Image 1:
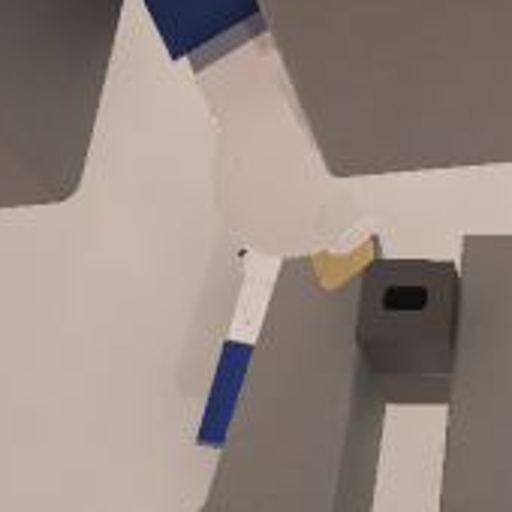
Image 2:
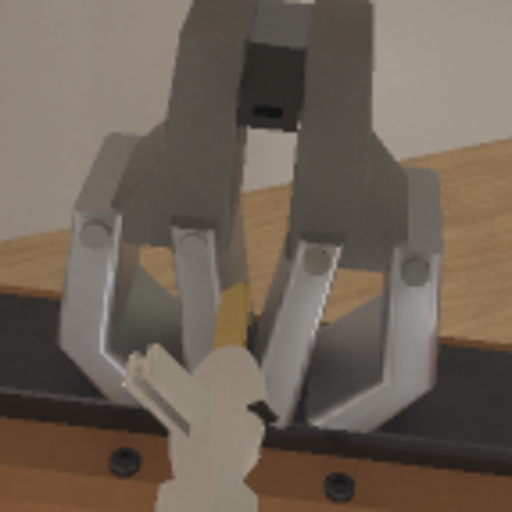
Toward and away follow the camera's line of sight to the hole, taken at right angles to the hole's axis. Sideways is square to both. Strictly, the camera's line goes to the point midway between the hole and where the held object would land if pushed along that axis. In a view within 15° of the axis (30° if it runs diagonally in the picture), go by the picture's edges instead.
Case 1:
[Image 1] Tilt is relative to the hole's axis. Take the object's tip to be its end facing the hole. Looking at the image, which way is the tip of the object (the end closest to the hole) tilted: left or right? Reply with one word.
left
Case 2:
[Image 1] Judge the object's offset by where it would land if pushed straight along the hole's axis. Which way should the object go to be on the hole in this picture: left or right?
right
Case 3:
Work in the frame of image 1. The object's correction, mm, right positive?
3.2 mm
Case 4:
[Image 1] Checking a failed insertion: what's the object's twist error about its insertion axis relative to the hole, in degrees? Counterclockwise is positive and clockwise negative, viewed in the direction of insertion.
38°
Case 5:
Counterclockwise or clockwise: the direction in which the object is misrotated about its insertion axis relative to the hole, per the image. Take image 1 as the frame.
counterclockwise
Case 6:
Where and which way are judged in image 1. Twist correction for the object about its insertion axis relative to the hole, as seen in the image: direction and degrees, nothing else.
clockwise 38°
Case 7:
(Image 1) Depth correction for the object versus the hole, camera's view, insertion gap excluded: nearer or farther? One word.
farther
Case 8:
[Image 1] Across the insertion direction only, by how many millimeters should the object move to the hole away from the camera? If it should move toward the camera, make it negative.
+4.8 mm
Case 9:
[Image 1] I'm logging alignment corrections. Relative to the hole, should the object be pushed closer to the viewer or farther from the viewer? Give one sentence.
It should be pushed farther from the viewer.
